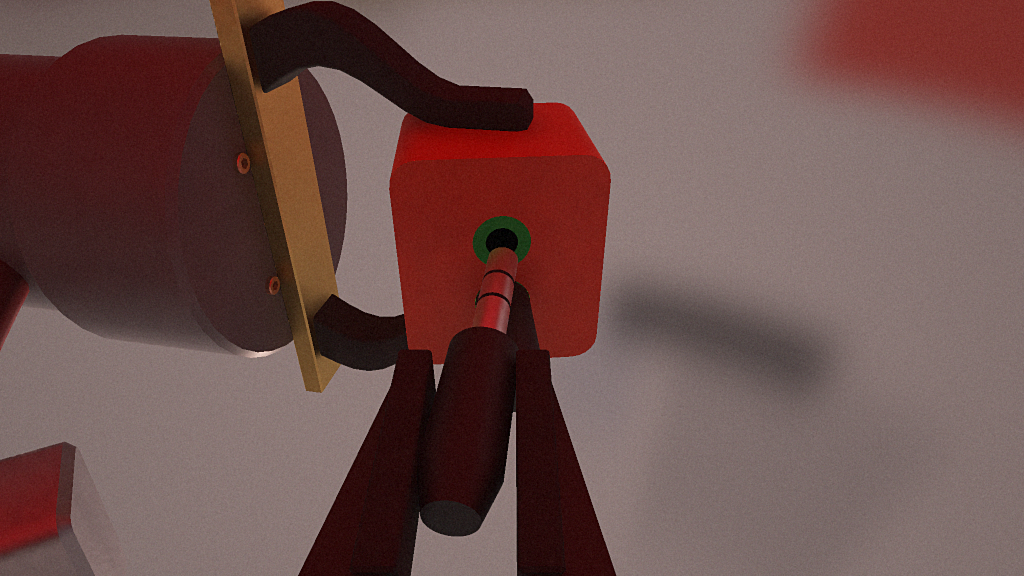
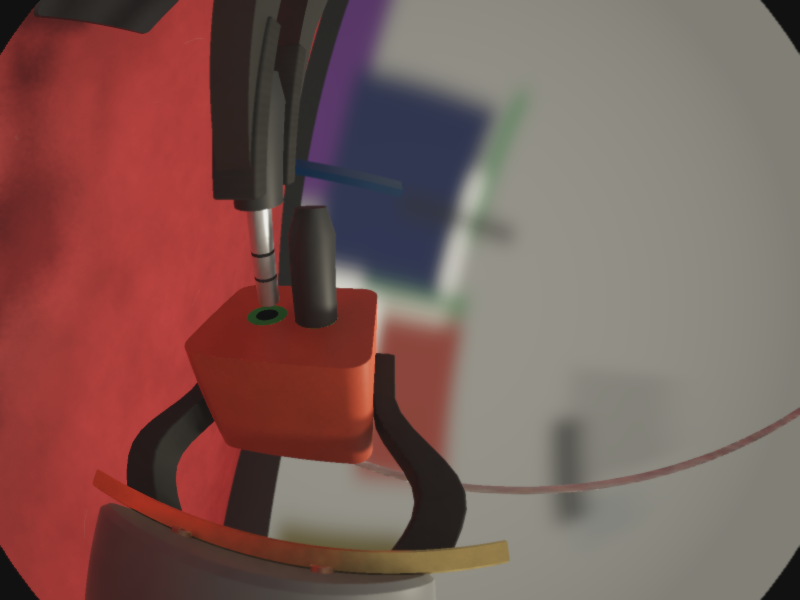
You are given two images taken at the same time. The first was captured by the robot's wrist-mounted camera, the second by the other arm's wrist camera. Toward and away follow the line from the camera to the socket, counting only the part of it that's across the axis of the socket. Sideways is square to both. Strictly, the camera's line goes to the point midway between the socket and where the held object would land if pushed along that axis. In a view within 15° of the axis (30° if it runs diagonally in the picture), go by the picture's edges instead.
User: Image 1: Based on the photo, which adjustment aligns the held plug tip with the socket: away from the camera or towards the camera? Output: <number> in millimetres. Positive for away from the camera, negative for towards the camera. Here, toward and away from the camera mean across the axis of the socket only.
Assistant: -1.4
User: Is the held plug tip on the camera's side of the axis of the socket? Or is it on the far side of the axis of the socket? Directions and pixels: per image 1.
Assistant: far side
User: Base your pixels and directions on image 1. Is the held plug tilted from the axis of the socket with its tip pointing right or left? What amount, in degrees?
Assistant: right, 11°
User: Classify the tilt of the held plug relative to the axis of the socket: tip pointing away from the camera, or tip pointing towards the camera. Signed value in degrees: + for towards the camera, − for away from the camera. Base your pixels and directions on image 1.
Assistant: +3
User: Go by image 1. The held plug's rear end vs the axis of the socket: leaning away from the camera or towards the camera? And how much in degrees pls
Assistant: away, 3°
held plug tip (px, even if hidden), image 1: (503, 257)
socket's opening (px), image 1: (501, 242)
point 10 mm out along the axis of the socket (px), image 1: (505, 265)
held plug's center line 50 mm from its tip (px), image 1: (464, 448)
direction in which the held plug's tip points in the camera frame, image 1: [0.10, -0.59, 0.80]
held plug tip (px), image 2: (269, 302)
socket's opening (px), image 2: (267, 314)
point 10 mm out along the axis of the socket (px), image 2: (262, 283)
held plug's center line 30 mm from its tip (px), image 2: (258, 203)
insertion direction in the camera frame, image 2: [-0.06, 0.91, 0.42]
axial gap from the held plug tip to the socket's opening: 4.1 mm
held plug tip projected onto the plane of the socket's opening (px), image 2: (271, 315)
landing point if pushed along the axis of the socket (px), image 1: (502, 248)
